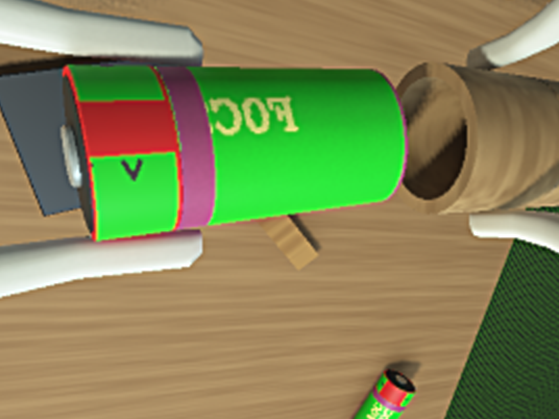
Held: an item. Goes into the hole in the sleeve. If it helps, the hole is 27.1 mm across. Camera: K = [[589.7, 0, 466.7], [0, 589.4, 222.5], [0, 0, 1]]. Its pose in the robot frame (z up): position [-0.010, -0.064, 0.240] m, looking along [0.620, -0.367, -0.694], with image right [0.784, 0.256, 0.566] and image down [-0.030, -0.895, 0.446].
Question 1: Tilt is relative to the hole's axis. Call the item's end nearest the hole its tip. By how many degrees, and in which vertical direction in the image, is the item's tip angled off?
5.4° up
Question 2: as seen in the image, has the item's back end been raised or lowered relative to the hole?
it's been lowered.
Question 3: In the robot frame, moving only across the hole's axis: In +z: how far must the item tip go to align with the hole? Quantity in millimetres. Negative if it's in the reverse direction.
-3.4
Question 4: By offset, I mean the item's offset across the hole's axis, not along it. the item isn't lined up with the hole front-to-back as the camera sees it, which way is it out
forward, toward the camera
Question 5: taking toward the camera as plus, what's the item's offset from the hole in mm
+3.6 mm
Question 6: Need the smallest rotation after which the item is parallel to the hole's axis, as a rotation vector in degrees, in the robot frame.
[0, 2, -6]
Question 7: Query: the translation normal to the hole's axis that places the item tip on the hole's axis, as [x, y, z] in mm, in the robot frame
[-0.2, -1.3, -3.4]
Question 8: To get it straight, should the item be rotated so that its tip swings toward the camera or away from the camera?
Away from the camera
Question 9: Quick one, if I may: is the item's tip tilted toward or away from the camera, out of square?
Toward
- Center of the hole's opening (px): [426, 139]
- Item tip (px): [374, 136]
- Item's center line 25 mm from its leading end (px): [247, 144]
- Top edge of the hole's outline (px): [428, 76]
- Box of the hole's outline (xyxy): [391, 77, 467, 200]
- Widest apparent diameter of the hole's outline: 123 px
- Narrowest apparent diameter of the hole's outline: 76 px
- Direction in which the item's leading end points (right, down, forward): [0.79, -0.14, 0.60]
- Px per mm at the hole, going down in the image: 4.5
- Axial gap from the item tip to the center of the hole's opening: 16.0 mm
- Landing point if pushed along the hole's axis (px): [436, 138]
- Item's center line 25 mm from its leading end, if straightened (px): [250, 131]
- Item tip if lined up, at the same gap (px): [364, 136]
